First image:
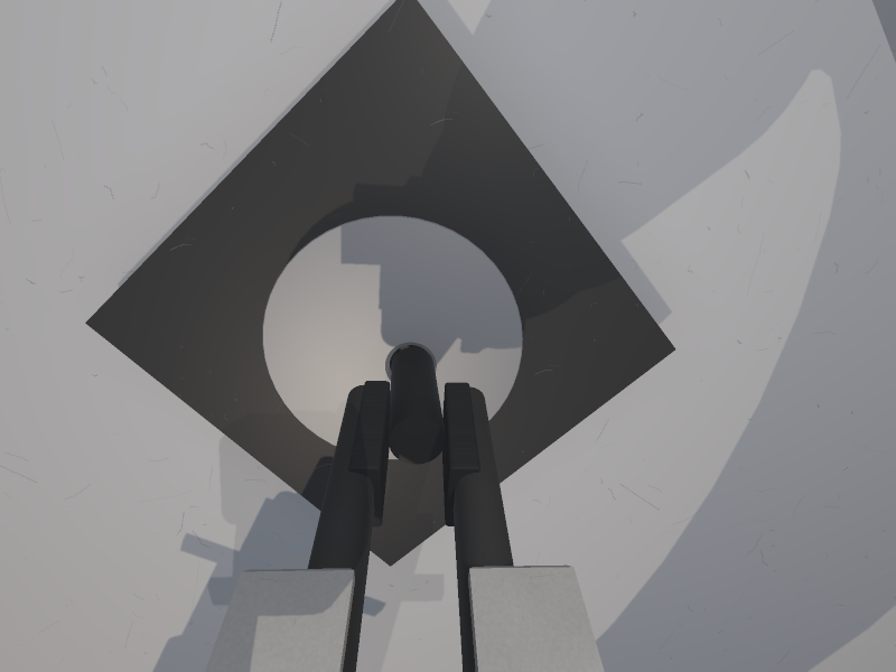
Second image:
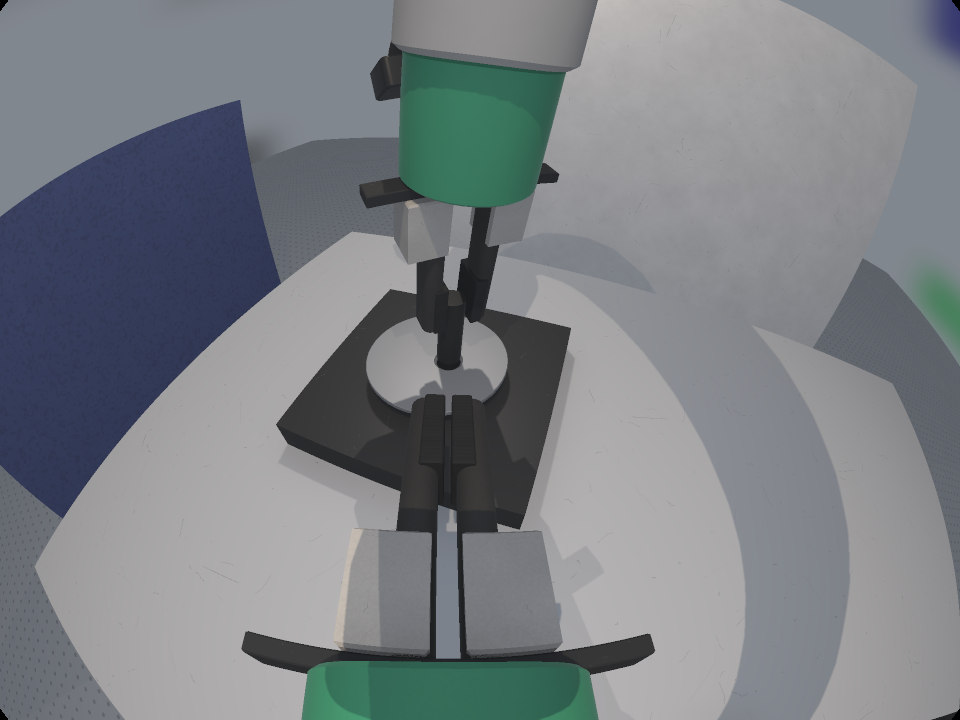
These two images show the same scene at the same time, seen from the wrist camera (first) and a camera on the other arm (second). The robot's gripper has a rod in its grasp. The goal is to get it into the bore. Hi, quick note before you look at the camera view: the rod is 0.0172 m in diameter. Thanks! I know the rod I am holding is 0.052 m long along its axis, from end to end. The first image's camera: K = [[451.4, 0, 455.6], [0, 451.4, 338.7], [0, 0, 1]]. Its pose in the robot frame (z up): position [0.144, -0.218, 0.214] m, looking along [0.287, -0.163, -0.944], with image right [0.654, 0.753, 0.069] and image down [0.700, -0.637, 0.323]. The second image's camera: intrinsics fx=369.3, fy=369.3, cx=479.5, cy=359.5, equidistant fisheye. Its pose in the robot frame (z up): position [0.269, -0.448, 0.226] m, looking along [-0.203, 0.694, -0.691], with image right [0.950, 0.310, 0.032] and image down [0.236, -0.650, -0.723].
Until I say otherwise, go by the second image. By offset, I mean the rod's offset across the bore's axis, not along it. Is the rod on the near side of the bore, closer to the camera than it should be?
No
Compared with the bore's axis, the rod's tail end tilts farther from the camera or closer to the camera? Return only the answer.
Closer
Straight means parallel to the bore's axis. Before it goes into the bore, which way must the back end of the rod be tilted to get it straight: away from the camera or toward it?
The back end must be tilted 2° away from the camera.
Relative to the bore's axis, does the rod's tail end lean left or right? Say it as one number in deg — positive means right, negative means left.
+4
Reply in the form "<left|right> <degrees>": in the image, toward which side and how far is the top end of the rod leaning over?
right 4
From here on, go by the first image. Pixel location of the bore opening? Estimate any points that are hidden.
(410, 366)
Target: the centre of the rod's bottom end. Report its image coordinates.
(412, 366)
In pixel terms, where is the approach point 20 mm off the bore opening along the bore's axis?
(409, 387)
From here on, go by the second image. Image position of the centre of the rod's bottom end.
(448, 355)
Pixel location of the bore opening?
(448, 360)
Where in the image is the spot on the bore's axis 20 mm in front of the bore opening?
(447, 339)
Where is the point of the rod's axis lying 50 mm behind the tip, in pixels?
(452, 299)
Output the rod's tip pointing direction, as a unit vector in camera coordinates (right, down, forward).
[-0.10, 0.70, 0.71]
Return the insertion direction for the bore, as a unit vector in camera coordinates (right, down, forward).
[-0.03, 0.72, 0.69]
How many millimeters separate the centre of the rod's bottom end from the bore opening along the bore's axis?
3 mm
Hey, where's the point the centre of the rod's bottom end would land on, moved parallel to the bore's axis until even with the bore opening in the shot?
(448, 358)
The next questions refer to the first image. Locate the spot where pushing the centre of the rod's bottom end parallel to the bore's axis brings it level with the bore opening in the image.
(412, 363)
